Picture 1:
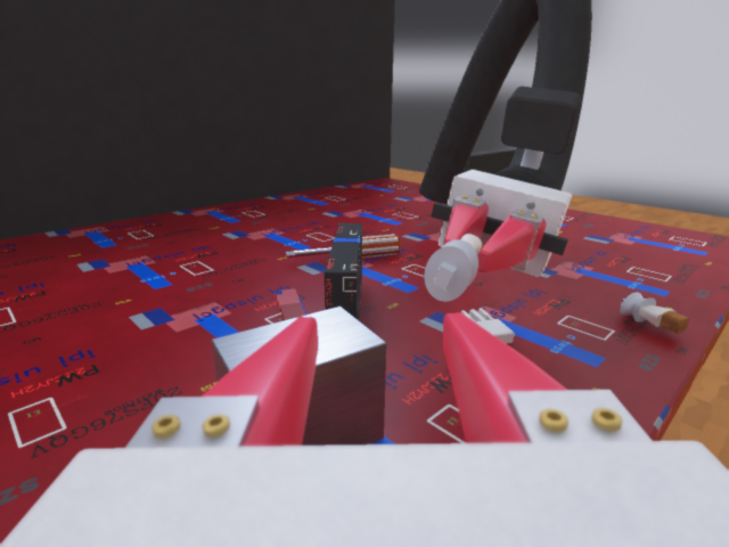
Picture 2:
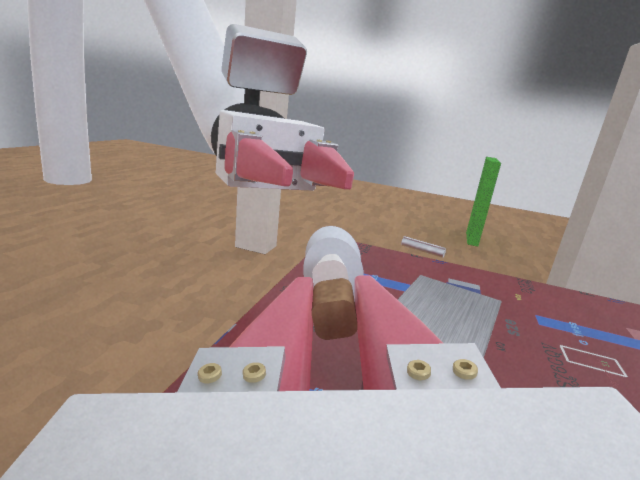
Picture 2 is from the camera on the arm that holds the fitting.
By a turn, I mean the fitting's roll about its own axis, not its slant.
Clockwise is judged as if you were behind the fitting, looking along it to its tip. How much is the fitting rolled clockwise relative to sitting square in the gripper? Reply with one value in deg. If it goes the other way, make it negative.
-8
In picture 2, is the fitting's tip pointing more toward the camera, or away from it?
Away
